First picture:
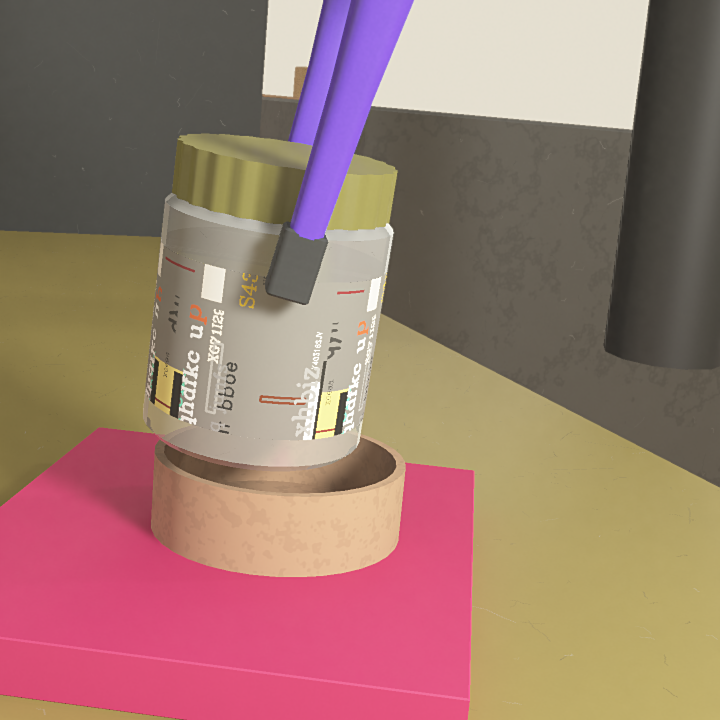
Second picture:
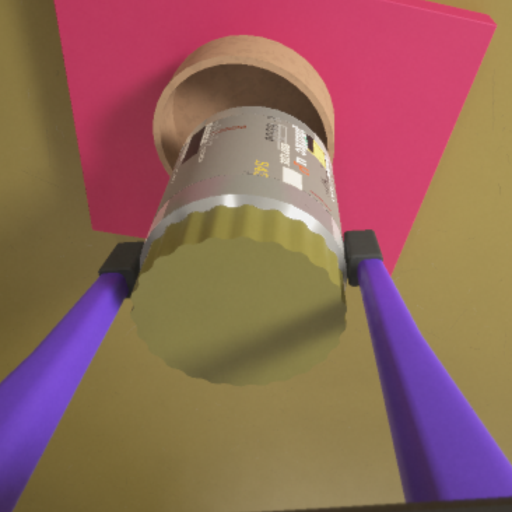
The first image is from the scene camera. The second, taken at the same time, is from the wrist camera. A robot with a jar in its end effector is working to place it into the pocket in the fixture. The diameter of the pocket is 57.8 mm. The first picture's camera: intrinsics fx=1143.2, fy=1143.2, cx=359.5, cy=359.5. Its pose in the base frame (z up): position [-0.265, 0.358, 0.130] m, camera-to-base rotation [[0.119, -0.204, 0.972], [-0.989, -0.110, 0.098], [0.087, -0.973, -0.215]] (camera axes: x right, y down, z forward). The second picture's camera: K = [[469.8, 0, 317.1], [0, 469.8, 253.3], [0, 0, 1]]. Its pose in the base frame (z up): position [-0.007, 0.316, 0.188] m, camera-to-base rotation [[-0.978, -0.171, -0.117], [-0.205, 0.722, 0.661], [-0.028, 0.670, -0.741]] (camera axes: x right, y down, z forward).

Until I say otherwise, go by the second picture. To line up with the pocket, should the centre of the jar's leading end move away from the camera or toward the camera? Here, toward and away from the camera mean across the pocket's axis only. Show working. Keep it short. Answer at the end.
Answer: The second picture: leading end at [256, 177], pocket at [244, 147]
The first picture: leading end at [251, 431], pocket at [281, 453]
Let g be the gap along the axis, d the offset away from the second picture's camera, and s the offset to the right in the second picture
s ≈ 6.6 mm
In the second picture it looks 8.5 mm out along the axis: 0.52 g + 0.86 d - 0.03 s = 8.5
In the first picture it looks 5.0 mm out along the axis: 0.95 g + 0.08 d - 0.29 s = 5.0
Solving: g = 6.8 mm, d = 6.0 mm
Answer: Toward

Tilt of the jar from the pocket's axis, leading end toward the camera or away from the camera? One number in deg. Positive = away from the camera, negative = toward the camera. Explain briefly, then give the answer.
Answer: If it were straight, the jar would be seen about 34° from end-on
It's seen about 30° from end-on
Its tail end leans 34 - 30 = 4° toward the camera, so its leading end points away from the camera
Answer: +4
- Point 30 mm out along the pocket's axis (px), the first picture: [290, 336]
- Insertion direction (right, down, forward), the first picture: [-0.09, 0.97, 0.22]
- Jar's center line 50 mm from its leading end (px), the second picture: [246, 272]
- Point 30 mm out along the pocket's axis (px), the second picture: [230, 198]
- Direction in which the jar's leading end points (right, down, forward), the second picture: [-0.05, -0.63, 0.78]
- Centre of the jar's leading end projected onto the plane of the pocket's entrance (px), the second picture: [259, 167]
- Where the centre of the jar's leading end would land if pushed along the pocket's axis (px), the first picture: [249, 457]

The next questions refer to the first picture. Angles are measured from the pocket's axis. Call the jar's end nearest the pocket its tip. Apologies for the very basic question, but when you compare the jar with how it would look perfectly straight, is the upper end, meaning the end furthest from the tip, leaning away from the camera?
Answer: No

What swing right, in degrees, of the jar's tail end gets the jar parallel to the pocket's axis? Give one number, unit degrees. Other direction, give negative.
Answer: -3

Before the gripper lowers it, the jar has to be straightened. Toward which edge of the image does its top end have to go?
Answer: Left
